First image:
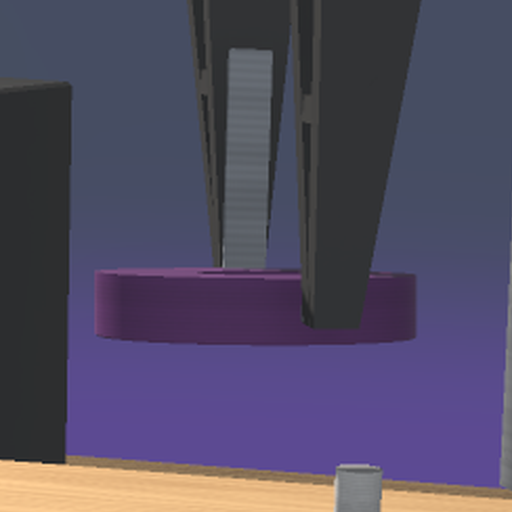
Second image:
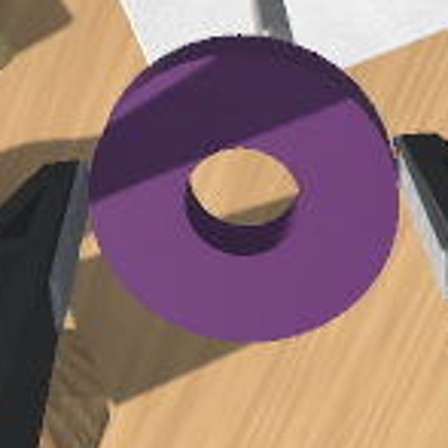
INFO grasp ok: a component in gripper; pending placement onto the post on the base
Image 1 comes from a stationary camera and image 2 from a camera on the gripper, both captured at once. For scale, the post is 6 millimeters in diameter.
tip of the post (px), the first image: (359, 468)
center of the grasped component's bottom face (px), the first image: (257, 336)
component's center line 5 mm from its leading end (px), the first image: (257, 297)
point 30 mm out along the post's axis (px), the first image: (368, 235)
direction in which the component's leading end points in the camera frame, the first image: [-0.02, 0.99, 0.14]
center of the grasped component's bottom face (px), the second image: (244, 175)
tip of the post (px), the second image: (274, 47)
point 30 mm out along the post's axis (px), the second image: (290, 125)
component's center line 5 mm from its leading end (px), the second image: (243, 191)
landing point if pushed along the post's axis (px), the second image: (240, 128)
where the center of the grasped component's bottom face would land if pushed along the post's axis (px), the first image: (253, 460)
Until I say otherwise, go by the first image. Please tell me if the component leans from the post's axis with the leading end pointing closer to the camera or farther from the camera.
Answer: closer
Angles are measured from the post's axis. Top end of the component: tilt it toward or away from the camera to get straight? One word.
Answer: toward
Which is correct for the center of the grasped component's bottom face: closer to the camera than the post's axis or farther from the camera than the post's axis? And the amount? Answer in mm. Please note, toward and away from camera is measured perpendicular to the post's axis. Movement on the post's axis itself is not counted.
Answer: farther, 3 mm
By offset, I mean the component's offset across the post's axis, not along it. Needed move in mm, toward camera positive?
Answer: 3 mm
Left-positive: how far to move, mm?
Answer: -13 mm
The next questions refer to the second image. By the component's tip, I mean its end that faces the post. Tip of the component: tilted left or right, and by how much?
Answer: Right by 5°
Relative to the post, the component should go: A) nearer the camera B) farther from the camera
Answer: A
